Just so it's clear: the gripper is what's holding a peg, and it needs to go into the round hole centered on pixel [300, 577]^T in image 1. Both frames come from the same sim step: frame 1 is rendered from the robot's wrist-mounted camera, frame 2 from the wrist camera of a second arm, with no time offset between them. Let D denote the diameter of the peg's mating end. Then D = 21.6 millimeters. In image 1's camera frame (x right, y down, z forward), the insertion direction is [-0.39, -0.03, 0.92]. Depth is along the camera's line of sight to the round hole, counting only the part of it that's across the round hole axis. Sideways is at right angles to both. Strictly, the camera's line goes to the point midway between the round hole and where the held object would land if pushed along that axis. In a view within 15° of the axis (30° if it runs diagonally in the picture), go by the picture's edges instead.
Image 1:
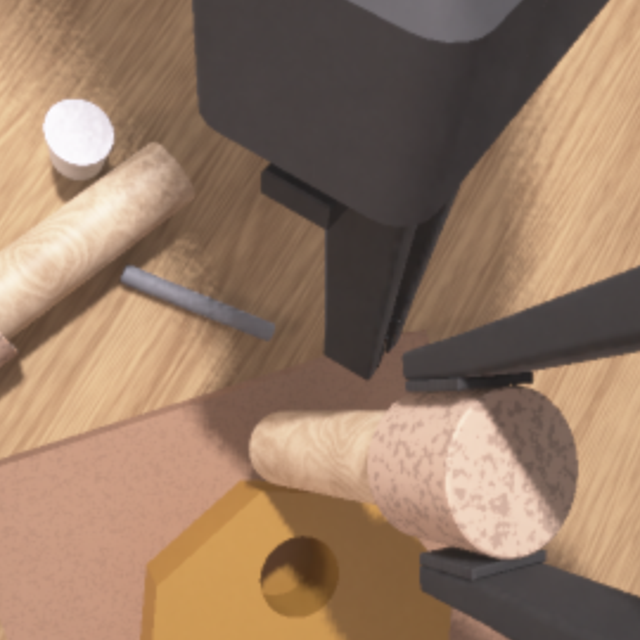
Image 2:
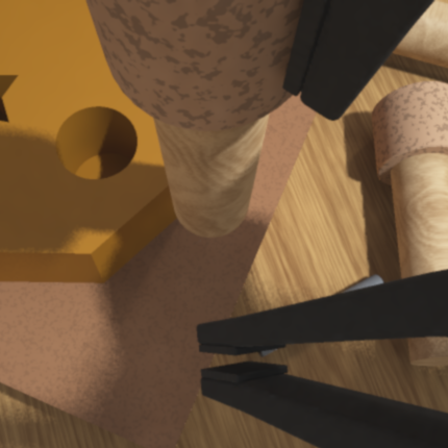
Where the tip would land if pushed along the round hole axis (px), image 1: (280, 446)
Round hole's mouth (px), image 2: (96, 142)
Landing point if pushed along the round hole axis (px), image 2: (210, 207)
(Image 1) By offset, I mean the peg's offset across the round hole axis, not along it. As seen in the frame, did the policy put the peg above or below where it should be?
Above
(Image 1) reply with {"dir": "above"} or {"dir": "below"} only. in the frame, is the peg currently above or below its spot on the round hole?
{"dir": "above"}
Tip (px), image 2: (211, 200)
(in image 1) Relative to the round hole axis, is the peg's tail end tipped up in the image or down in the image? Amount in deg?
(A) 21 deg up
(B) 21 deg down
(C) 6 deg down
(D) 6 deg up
D
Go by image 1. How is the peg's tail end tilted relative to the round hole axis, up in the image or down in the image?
Up
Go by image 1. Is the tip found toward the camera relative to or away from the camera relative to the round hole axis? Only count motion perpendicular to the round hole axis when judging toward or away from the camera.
Toward
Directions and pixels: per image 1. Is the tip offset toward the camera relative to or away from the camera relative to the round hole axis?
Toward
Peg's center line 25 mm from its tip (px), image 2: (210, 166)
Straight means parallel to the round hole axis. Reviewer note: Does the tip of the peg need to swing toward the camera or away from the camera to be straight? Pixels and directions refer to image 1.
The tip needs to swing 6° away from the camera.
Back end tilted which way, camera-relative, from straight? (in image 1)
Away from the camera.
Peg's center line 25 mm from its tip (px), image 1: (322, 452)
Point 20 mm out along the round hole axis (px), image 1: (321, 594)
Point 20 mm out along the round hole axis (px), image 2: (85, 99)
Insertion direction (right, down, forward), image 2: [0.00, 0.25, 0.97]
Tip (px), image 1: (284, 447)
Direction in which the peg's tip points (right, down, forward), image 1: [-0.51, 0.01, 0.86]
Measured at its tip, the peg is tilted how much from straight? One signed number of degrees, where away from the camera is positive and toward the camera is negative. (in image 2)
+7°
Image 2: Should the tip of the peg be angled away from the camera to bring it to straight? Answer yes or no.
no
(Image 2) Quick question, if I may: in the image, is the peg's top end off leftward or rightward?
It is off 4° leftward.
